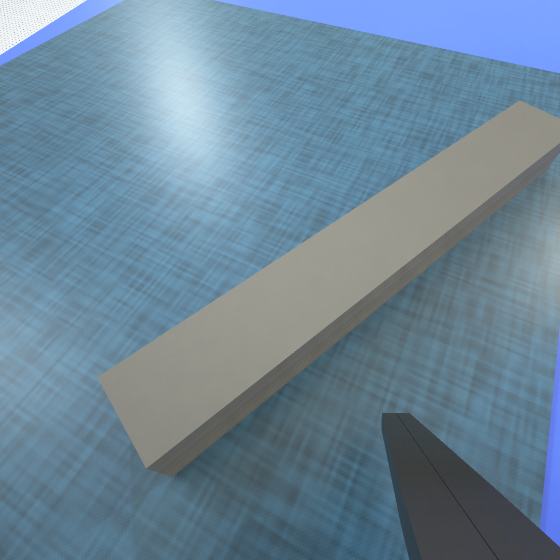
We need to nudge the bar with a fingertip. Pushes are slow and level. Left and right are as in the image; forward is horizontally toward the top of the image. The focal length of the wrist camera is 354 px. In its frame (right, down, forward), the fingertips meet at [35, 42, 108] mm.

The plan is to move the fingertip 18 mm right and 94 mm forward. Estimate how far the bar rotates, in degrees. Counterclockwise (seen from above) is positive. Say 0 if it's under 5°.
0

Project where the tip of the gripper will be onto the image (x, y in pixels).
[396, 200]

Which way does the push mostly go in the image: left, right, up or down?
up
